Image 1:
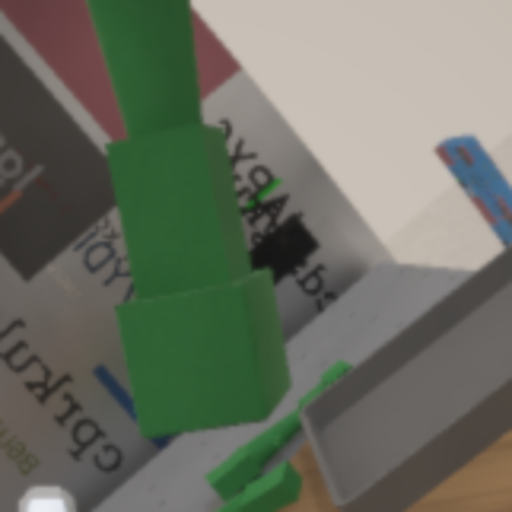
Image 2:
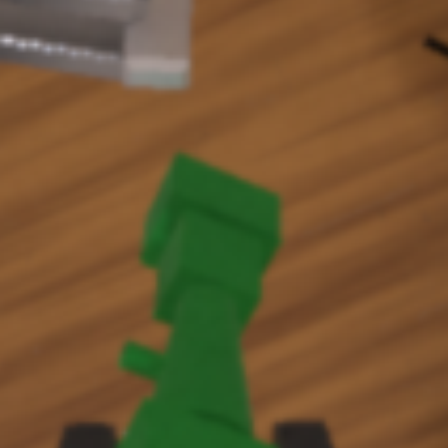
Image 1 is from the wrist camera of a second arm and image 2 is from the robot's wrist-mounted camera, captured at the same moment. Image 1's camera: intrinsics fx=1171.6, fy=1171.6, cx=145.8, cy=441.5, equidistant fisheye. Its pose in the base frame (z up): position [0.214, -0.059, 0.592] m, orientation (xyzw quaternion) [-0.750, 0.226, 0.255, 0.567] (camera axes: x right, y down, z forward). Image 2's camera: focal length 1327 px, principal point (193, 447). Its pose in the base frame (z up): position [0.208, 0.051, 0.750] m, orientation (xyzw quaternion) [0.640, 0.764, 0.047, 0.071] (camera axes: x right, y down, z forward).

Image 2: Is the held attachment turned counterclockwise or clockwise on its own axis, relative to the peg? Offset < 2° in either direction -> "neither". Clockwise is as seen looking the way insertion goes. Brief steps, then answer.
Across its leading end, its midline runs from (160, 184) to (264, 229)
Matched to the peg, that would run from (155, 202) to (270, 211)
So it's rolled about 20° clockwise
=> clockwise

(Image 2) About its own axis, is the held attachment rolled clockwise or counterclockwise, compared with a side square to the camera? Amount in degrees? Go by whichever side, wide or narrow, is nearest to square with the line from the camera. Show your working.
Across its leading end, its midline runs from (160, 184) to (264, 229)
Square to the camera, that would run from (155, 203) to (270, 210)
So it's rolled about 21° clockwise
=> clockwise, 21°

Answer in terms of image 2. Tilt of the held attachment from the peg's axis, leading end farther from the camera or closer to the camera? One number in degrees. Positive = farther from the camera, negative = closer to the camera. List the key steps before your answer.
If it were straight, the held attachment would be seen about 40° from end-on
It's seen about 28° from end-on
Its rear end leans 40 - 28 = 12° closer to the camera, so its leading end points farther from the camera
=> 12

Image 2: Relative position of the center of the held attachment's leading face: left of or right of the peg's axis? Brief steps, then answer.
Leading end at (212, 207), peg at (155, 78)
Gap along the axis ≈ 5.8 mm
Pushed straight on, it lands at (212, 180)
Its miss has a component of 57.9 px right
Scale that way ≈ 7.39 px/mm
Offset = 57.9 / 7.39 = 7.8 mm
=> right

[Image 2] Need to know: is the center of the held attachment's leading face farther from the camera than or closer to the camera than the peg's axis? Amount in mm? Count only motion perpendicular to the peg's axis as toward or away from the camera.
farther, 16.3 mm

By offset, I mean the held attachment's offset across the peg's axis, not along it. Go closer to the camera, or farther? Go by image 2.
Closer.

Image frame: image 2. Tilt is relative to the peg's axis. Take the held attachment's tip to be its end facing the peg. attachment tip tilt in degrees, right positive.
2

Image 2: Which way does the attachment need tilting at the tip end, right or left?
Left
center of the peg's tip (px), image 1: (46, 492)
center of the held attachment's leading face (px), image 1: (221, 412)
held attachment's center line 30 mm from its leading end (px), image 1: (157, 87)
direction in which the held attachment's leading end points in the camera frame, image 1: [0.20, 0.96, 0.18]
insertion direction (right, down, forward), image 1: [0.00, 0.99, 0.11]
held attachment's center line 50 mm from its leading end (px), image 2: (199, 432)
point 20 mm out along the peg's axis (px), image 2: (152, 177)
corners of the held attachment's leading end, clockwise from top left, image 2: (176, 149), (283, 195), (246, 262), (143, 219)
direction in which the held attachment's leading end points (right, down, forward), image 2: [0.04, -0.62, 0.78]
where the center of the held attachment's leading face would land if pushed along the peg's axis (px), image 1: (220, 475)

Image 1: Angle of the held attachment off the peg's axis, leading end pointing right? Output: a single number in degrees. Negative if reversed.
11
